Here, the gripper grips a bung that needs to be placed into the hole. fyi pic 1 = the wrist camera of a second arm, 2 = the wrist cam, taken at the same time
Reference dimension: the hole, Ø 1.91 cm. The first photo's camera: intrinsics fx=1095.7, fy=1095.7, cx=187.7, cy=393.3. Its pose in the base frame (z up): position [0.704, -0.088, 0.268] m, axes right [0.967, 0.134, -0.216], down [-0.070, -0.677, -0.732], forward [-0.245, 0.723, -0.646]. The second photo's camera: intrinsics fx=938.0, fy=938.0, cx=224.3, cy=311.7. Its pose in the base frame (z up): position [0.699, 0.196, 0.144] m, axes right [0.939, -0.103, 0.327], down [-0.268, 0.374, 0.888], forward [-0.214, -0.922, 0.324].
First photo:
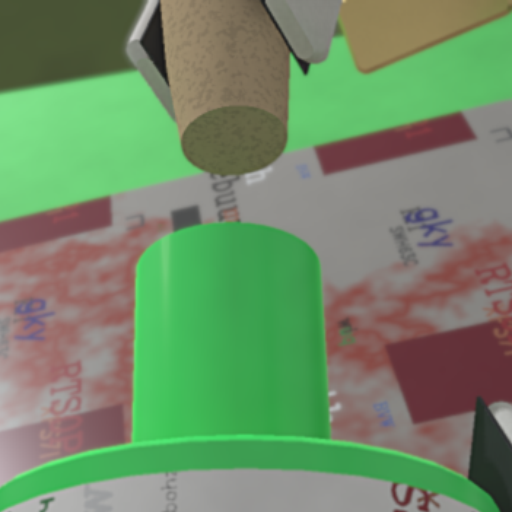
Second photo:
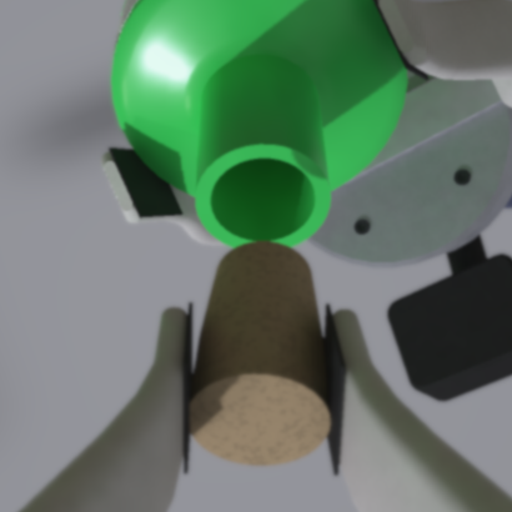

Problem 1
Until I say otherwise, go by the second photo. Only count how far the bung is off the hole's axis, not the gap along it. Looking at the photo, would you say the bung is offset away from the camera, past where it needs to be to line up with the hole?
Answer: No

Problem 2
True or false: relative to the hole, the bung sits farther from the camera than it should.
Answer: False

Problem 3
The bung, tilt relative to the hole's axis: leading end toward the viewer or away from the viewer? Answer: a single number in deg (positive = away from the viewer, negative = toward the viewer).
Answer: 0

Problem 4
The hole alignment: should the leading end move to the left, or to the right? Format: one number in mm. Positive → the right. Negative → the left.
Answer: 0.3

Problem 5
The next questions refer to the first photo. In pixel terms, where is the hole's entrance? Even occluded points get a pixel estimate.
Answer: [228, 274]

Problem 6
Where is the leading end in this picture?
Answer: [234, 142]

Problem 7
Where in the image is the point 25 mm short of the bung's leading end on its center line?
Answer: [224, 16]

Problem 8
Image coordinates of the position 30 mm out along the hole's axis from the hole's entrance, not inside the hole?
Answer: [225, 97]

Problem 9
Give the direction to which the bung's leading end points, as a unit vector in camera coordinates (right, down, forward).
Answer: [0.04, 0.89, -0.45]

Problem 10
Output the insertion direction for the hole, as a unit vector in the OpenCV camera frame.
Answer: [0.00, 0.91, -0.43]

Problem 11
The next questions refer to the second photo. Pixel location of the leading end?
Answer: [263, 278]

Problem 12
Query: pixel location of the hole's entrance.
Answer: [262, 201]

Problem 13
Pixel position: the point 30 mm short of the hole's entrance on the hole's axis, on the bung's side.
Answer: [267, 317]

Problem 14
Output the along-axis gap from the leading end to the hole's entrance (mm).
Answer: 24.1 mm

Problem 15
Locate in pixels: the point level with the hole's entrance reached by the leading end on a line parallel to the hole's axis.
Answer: [260, 187]

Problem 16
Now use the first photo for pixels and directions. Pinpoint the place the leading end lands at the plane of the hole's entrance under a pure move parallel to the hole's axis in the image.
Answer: [237, 284]

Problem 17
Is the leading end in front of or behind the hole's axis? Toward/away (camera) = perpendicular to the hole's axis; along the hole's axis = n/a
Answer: Behind

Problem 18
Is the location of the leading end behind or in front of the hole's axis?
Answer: Behind

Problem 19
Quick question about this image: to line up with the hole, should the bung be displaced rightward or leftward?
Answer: It should be displaced leftward.

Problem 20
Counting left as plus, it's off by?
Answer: -1.2 mm
